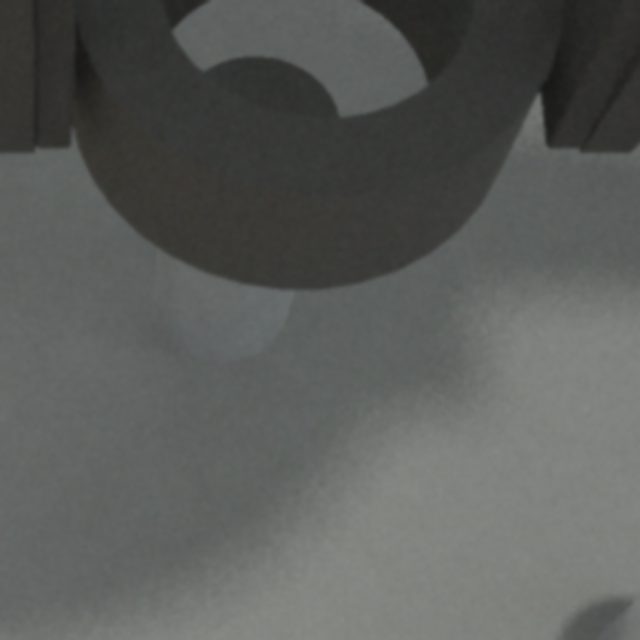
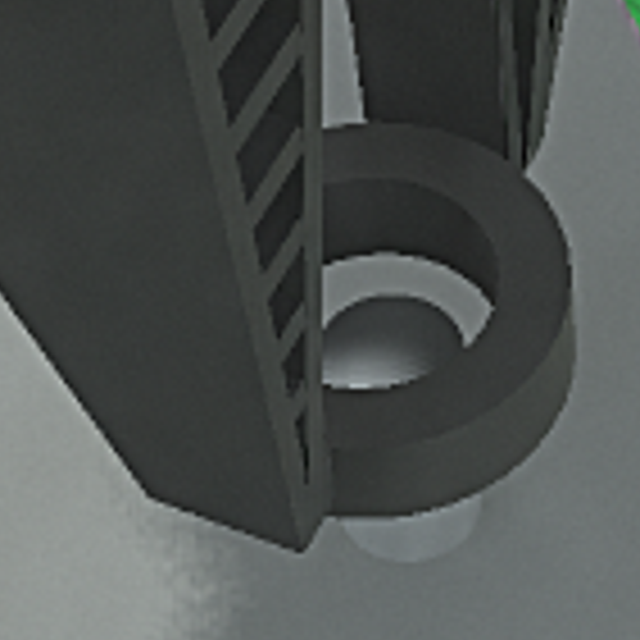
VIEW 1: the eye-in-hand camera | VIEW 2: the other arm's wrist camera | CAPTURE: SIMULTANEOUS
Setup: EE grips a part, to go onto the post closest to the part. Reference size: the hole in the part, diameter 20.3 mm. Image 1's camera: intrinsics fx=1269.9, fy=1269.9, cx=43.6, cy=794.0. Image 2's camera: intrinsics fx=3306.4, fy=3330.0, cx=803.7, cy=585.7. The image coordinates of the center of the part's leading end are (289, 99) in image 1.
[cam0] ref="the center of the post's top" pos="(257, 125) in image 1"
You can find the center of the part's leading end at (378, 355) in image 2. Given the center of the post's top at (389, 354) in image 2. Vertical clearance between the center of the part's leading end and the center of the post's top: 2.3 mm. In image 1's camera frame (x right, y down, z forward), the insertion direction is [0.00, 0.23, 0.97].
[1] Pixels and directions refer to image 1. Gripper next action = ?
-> It's lined up and straight, so guide it straight on.
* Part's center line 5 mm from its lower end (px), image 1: (302, 43)
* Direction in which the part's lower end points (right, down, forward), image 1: [0.00, 0.23, 0.97]
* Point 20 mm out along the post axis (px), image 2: (367, 196)
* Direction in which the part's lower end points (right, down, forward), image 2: [-0.02, 0.53, 0.85]
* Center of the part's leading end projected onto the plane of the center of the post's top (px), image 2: (381, 372)
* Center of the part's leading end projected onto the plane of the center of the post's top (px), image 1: (283, 123)
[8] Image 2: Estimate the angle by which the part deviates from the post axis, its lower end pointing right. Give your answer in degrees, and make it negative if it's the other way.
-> 0
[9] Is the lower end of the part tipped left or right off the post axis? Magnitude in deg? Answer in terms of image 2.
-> 0°
